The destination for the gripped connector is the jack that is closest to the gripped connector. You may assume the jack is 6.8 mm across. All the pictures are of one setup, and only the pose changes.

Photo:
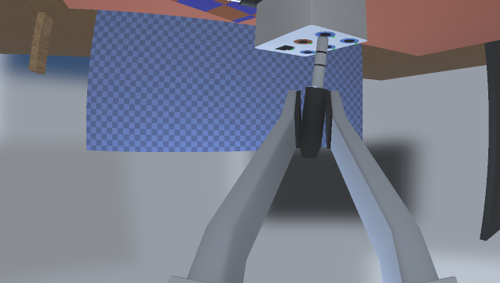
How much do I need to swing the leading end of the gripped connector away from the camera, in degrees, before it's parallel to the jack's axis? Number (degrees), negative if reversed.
0.2
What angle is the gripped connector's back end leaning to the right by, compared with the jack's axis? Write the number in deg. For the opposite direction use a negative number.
-6.8
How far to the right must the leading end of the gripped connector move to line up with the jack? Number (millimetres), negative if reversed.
1.2
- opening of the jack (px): (325, 34)

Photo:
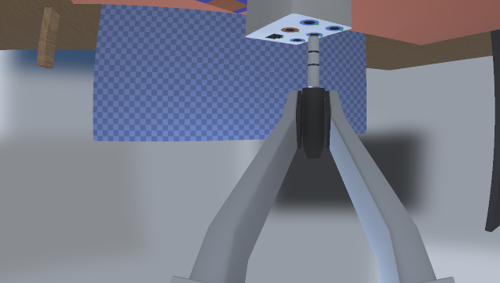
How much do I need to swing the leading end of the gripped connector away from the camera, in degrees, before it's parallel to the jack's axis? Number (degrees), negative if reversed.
-2.0
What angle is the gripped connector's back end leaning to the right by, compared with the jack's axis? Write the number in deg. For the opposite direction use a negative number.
-0.1
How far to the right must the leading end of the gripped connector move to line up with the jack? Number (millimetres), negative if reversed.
-2.6
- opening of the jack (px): (309, 22)

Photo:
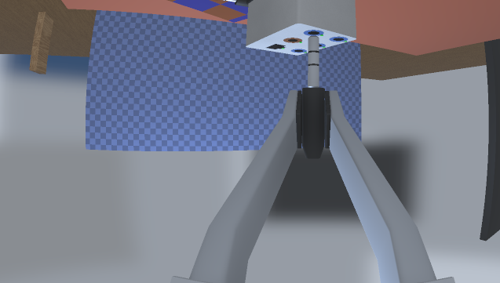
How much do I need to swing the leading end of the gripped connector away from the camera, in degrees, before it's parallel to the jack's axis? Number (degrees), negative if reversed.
0.0
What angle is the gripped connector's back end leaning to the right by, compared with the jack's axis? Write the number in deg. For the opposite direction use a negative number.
0.0
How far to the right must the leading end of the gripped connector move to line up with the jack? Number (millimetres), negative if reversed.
0.0
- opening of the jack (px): (313, 33)

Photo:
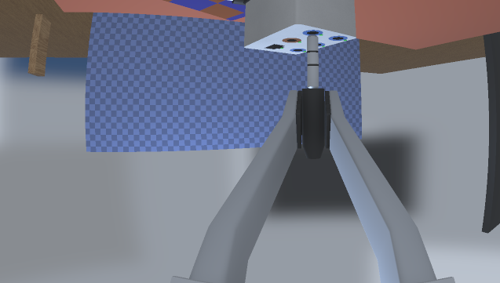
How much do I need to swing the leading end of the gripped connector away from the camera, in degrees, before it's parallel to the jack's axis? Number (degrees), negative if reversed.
2.6
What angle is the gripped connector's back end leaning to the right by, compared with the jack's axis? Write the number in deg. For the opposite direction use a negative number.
-0.5
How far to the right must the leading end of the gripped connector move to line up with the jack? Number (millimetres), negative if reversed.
0.1
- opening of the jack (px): (312, 32)

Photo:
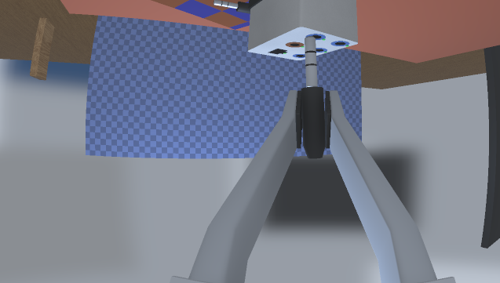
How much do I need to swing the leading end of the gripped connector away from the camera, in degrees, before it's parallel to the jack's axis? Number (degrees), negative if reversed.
-0.1
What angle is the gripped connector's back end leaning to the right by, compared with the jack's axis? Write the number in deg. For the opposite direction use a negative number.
2.6
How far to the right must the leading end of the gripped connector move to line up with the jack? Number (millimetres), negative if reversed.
3.3
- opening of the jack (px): (315, 37)

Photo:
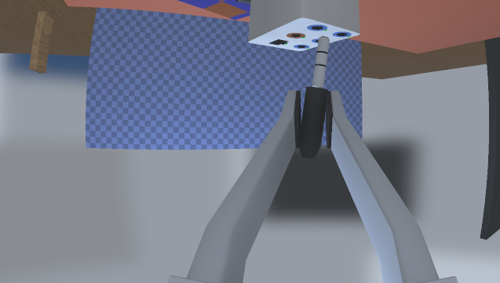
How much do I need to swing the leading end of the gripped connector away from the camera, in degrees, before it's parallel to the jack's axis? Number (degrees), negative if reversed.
-0.6
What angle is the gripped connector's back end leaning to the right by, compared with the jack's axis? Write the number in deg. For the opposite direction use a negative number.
-7.7
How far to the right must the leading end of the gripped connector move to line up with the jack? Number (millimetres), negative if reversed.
-4.1
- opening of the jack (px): (317, 27)

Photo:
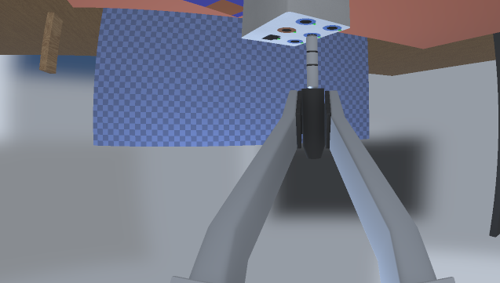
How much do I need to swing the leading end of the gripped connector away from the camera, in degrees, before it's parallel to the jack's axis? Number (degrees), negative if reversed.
2.5
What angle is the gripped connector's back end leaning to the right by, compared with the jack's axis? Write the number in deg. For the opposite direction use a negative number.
1.1
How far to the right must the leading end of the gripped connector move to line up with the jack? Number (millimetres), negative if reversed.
-3.4
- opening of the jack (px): (305, 21)

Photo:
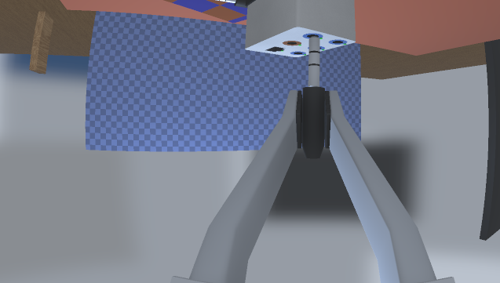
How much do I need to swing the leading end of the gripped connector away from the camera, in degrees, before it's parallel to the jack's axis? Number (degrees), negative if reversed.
-2.8
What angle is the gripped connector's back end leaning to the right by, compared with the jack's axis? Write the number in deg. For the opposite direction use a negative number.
-0.6
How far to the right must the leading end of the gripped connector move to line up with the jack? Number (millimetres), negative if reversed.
-1.0
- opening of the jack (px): (312, 36)
